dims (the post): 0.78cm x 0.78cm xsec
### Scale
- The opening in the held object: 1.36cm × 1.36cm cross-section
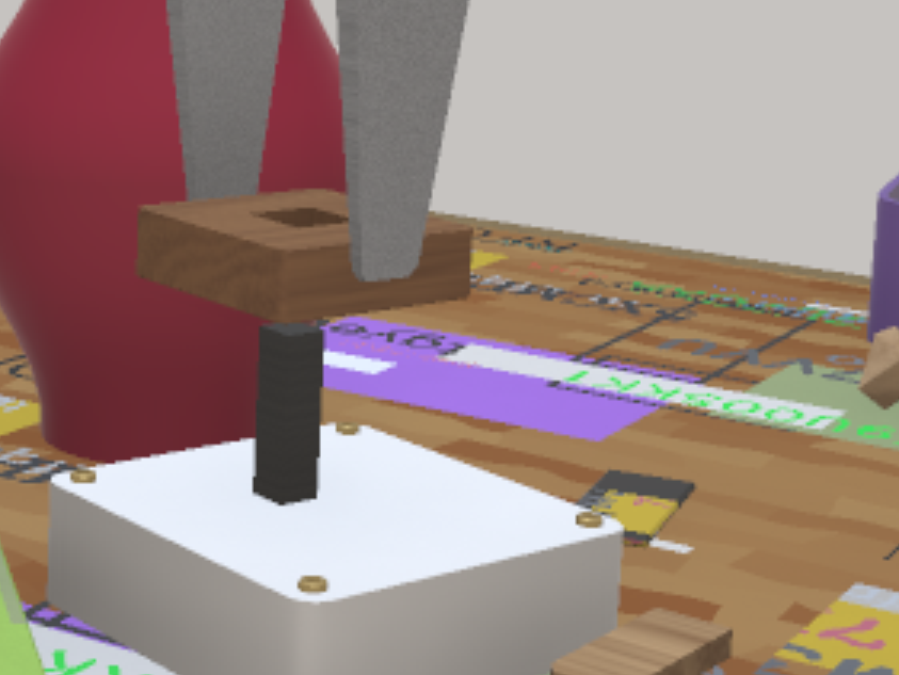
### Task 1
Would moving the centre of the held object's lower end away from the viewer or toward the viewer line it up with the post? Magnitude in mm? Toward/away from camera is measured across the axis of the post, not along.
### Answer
Hard to tell from this view: somewhere between 3 mm toward and 7 mm away. I'd look again from closer, or from another side.
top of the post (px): (292,328)
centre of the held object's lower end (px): (301,286)
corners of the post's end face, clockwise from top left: (259,325), (295,320), (324,330), (288,335)
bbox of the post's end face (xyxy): [259, 320, 324, 335]
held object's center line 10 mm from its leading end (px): (303,227)
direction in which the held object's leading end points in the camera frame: [-0.04, 0.99, 0.14]
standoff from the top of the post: 7 mm
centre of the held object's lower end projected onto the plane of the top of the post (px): (299,329)
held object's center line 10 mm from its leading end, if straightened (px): (303,227)
